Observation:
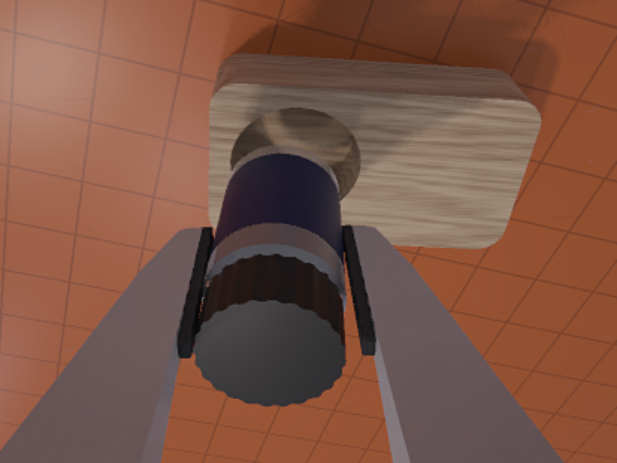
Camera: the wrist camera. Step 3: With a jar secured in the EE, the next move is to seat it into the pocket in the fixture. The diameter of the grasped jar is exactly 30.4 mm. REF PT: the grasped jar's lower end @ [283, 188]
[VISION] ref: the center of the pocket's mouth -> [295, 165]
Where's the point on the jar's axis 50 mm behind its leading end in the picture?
[270, 335]
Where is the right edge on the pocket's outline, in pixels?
[360, 163]
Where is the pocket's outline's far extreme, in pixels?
[296, 216]
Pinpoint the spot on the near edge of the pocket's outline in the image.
[294, 107]
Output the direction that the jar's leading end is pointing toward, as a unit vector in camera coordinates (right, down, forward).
[0.05, -0.46, 0.89]
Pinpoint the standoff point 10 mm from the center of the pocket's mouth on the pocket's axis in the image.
[296, 186]
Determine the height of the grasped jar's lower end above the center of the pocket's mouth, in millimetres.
7.8 mm
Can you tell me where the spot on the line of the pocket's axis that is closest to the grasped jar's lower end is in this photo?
[296, 181]
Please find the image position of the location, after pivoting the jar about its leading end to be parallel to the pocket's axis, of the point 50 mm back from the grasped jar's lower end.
[284, 341]
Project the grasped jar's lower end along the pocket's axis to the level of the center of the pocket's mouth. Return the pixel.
[283, 172]
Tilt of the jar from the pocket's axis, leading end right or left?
right
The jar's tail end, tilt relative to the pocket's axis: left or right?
left
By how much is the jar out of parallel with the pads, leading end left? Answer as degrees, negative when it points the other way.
-3
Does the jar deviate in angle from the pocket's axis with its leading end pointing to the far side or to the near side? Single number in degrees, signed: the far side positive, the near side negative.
+2
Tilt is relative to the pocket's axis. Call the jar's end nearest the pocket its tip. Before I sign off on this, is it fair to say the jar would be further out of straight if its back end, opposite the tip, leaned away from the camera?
No
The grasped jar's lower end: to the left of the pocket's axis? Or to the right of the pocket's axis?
left
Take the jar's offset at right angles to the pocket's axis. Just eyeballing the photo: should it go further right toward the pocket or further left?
It should go further right.
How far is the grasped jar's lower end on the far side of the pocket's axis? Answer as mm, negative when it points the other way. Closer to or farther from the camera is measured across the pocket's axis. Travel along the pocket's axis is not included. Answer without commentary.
+2.4
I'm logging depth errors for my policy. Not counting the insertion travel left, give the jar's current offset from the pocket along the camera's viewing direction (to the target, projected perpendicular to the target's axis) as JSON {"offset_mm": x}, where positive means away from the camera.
{"offset_mm": 2.4}
